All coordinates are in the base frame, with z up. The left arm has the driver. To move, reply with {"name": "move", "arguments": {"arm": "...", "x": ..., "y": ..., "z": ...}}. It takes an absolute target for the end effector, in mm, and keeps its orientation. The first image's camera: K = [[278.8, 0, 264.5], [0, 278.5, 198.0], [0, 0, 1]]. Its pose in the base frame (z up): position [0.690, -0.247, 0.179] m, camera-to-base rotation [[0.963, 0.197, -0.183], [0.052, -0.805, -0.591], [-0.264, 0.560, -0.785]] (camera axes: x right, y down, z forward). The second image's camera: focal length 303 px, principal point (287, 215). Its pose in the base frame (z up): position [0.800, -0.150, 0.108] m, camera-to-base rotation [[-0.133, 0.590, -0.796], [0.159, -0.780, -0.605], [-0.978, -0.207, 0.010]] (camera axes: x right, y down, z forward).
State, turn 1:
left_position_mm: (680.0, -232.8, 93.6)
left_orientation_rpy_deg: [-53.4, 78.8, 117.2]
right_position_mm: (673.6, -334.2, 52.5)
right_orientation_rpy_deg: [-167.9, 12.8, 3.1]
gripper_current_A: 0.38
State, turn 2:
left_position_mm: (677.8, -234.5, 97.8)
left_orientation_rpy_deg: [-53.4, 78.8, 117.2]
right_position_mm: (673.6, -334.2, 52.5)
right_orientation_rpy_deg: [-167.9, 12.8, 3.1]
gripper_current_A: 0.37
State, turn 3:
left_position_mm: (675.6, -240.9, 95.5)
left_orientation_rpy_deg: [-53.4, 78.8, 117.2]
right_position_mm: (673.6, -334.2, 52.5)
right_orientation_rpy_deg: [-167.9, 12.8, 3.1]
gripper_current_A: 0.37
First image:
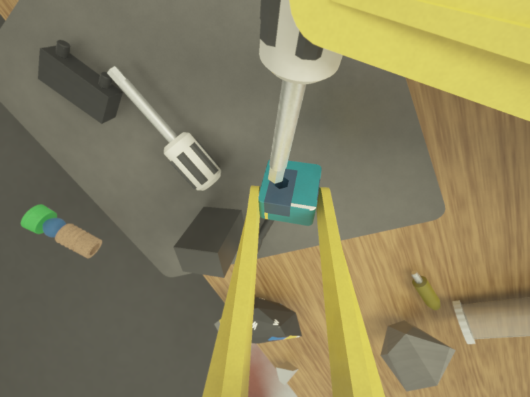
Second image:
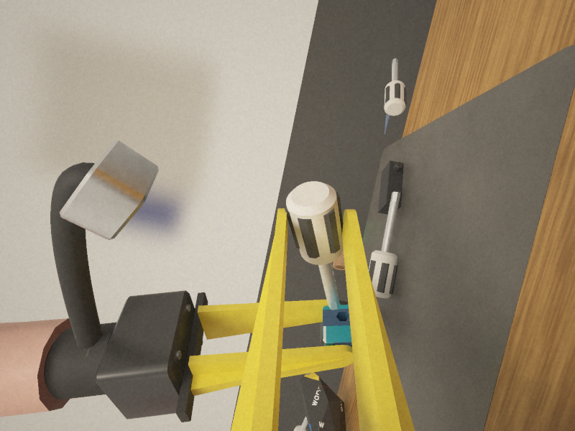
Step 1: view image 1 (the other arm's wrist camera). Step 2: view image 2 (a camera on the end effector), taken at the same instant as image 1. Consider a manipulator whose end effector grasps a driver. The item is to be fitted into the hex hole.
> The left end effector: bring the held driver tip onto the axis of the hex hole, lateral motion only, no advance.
{"name": "move", "arguments": {"arm": "left", "x": 677.3, "y": -239.2, "z": 90.9}}
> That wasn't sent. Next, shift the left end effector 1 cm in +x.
{"name": "move", "arguments": {"arm": "left", "x": 685.6, "y": -240.9, "z": 95.5}}
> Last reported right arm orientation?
[-167.9, 12.8, 3.1]
